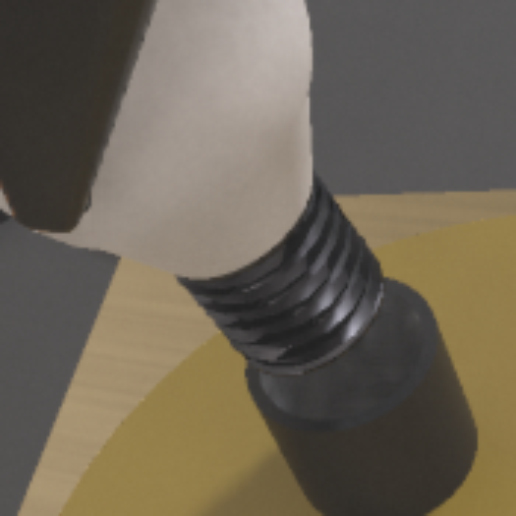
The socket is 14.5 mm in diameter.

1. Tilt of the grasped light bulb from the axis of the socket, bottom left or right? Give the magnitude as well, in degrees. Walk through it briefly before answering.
Bottom at [311, 312]
20 mm back along its center line: [192, 155]
If it were straight, that would be at [232, 142]
The difference has a component of 41.2 px left
At about 13.51 px/mm, that's 41.2 / 13.51 = 3.0 mm
Its top leans asin(3.0 / 20) = 9° that way, so its bottom points right
Final answer: right, 9°
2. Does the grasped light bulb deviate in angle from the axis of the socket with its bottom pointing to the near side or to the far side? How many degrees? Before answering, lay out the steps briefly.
If it were straight, the grasped light bulb would be seen about 44° from end-on
It's seen about 47° from end-on
Its top leans 47 - 44 = 3° to the far side, so its bottom points to the near side
Final answer: near side, 3°
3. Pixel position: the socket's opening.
[339, 351]
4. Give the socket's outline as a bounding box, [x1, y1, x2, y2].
[259, 286, 422, 419]
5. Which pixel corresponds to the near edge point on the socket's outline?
[367, 410]
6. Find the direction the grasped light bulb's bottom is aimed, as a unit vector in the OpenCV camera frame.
[0.52, 0.55, 0.66]
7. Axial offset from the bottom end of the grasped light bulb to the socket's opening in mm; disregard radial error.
5.8 mm
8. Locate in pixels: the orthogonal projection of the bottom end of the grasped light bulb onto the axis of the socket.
[319, 308]
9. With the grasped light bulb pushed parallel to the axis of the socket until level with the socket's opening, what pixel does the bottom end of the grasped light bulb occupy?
[331, 354]
